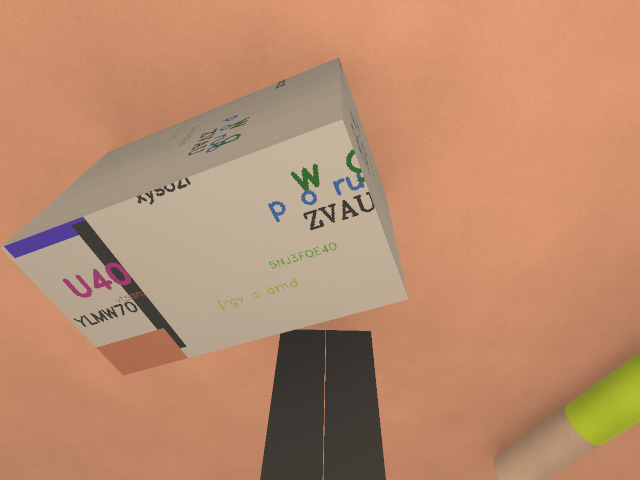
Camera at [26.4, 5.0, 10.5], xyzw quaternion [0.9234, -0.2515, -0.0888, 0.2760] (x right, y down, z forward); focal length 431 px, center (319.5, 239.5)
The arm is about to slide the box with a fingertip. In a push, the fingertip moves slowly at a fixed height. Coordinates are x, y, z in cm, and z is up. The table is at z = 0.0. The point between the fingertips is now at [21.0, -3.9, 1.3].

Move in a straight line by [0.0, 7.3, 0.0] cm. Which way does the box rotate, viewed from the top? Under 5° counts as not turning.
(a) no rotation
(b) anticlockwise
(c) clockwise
c

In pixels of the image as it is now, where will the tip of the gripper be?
[162, 165]

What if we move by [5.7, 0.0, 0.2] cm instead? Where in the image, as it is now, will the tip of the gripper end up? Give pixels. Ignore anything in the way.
[509, 289]

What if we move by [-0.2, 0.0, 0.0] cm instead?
[320, 356]

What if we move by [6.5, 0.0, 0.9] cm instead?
[549, 294]
